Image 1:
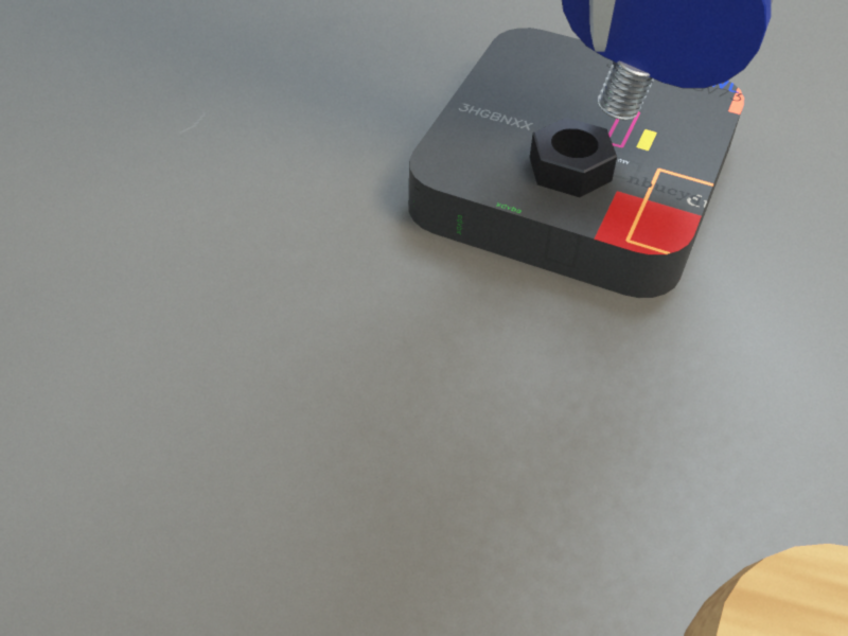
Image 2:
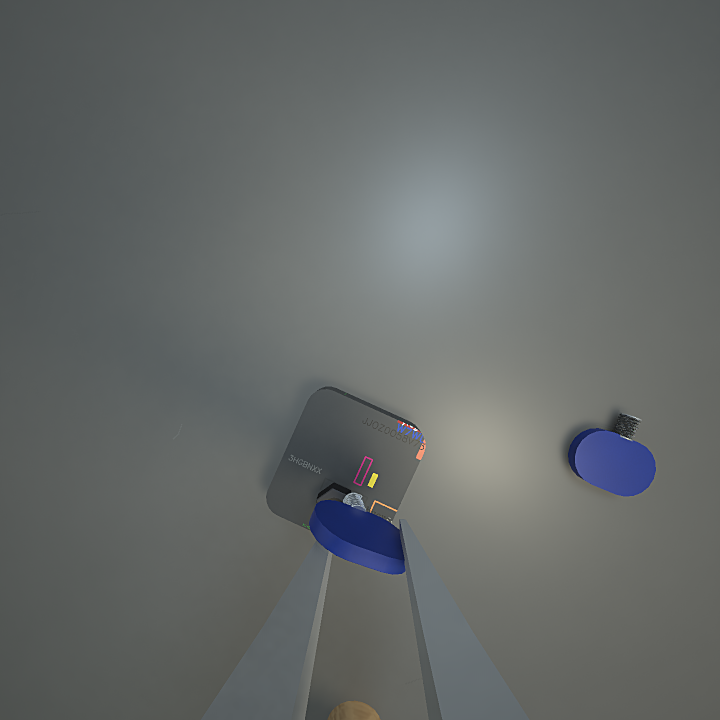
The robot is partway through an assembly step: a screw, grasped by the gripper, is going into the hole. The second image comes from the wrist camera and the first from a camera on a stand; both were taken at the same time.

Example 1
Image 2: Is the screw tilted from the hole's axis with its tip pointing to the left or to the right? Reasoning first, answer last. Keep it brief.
Tip at (352, 502)
30 mm back along its center line: (362, 538)
If it were straight, that would be at (348, 539)
The difference has a component of 14.2 px to the right
At about 2.55 px/mm, that's 14.2 / 2.55 = 5.6 mm
Its rear end leans asin(5.6 / 30) = 11° that way, so its tip points to the left
Answer: Left

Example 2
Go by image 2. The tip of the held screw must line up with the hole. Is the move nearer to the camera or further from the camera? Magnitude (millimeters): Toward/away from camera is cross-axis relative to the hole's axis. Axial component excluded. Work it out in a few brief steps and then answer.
Image 2: tip at (352, 502), hole at (334, 508)
Image 1: tip at (617, 107), hole at (574, 143)
Let g be the gap along the axis, d the offset away from image 2's camera, and s the offset to the right in image 2
s ≈ 8.4 mm
In image 2 it looks -4.4 mm out along the axis: 0.46 g + 0.89 d - 0.05 s = -4.4
In image 1 it looks 9.3 mm out along the axis: 0.8 g - 0.6 d + 0.03 s = 9.3
Solving: g = 5.7 mm, d = -7.4 mm
Answer: 7.4 mm further
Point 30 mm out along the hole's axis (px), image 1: (595, 26)
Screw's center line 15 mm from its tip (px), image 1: (641, 51)
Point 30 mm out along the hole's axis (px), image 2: (326, 544)
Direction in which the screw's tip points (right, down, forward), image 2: [-0.16, -0.03, 0.99]
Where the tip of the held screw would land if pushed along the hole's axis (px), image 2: (353, 496)
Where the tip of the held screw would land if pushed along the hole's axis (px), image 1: (613, 127)

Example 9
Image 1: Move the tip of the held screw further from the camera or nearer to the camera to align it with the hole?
Nearer
